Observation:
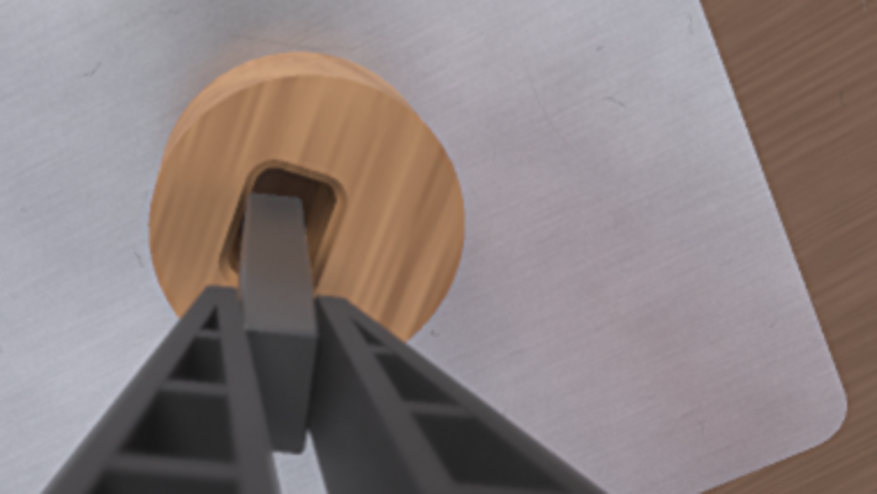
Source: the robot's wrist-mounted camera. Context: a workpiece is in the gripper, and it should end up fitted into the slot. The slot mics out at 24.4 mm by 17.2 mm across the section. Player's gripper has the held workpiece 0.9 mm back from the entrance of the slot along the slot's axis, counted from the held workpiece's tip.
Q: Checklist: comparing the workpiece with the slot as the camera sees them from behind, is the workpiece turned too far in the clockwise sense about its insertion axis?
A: No

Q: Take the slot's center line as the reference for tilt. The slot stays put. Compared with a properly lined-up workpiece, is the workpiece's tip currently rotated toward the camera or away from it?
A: The tip is rotated 2° away from the camera.

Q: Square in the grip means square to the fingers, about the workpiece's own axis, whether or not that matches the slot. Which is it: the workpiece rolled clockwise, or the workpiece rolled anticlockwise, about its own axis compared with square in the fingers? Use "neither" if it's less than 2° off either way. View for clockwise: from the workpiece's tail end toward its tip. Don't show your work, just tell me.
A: neither

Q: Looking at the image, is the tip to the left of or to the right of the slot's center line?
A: Left

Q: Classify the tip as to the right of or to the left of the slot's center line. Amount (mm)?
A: 2.7 mm left

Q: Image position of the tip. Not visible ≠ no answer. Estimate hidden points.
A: (269, 238)

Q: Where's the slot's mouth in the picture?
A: (282, 232)

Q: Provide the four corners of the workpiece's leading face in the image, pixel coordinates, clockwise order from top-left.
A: (249, 194), (299, 200), (289, 281), (240, 275)

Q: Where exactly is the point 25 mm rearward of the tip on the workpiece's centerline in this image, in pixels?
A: (270, 275)

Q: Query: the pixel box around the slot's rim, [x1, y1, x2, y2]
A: [223, 164, 343, 299]

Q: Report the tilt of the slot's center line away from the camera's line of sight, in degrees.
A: 17

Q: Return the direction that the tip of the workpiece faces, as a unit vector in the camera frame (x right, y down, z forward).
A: [0.06, -0.28, 0.96]

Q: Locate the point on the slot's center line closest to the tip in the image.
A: (282, 234)

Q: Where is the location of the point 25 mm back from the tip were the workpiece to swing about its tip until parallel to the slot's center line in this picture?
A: (274, 279)

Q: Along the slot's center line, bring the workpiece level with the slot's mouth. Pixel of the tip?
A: (269, 237)

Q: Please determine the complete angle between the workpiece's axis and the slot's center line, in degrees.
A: 2
